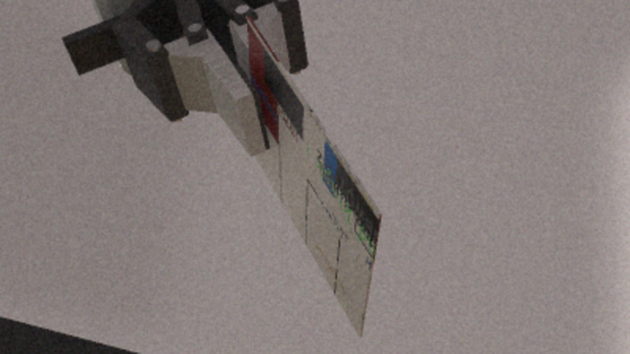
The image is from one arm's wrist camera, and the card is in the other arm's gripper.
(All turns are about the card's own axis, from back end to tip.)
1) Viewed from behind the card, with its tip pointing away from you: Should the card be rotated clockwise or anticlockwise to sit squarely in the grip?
clockwise

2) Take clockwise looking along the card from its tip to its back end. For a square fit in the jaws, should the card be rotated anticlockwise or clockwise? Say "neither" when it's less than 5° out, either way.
anticlockwise
